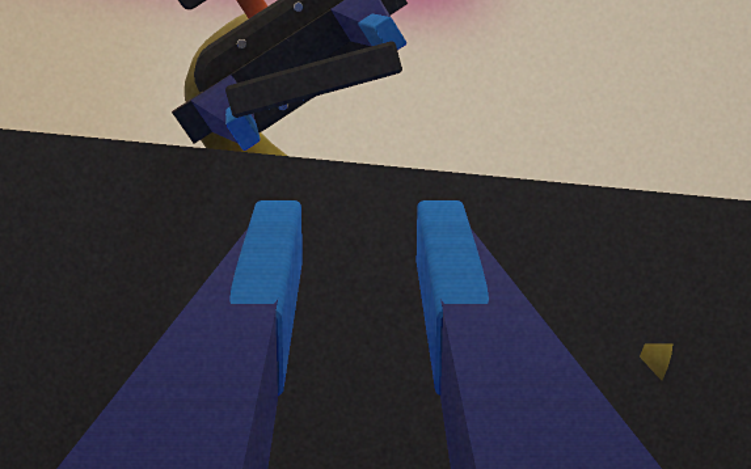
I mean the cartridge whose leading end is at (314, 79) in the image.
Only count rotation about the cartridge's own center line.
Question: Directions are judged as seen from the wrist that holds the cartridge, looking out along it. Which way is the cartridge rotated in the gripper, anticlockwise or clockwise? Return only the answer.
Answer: Anticlockwise

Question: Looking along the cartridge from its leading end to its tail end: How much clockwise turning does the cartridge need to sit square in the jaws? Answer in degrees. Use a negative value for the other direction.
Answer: -18

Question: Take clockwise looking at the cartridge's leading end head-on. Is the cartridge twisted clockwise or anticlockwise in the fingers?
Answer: Clockwise

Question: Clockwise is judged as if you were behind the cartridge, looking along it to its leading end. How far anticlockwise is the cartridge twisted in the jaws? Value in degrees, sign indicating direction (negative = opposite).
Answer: 18
